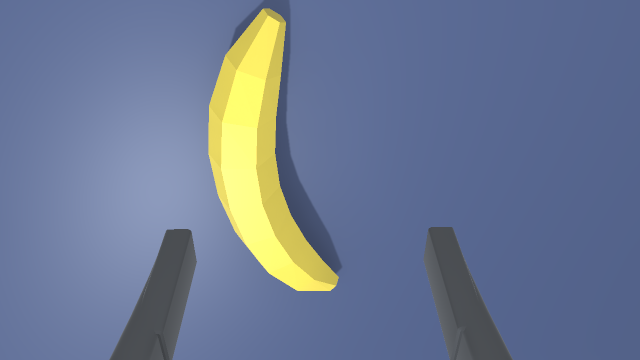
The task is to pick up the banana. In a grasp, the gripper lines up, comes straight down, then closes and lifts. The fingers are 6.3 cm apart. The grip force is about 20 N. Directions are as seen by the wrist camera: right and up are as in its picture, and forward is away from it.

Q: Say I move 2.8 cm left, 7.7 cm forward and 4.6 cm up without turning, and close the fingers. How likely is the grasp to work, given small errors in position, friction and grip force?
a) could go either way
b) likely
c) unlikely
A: a

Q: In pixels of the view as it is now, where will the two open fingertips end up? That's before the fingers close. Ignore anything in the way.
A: (172, 113) and (322, 113)

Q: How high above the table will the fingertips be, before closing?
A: 1.8 cm

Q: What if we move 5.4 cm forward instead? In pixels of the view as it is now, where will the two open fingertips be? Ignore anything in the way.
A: (229, 227) and (396, 226)

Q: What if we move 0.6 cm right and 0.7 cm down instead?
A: (216, 272) and (447, 270)

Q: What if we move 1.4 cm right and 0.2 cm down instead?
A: (246, 252) and (476, 250)

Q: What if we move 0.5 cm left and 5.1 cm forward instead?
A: (214, 228) and (384, 227)
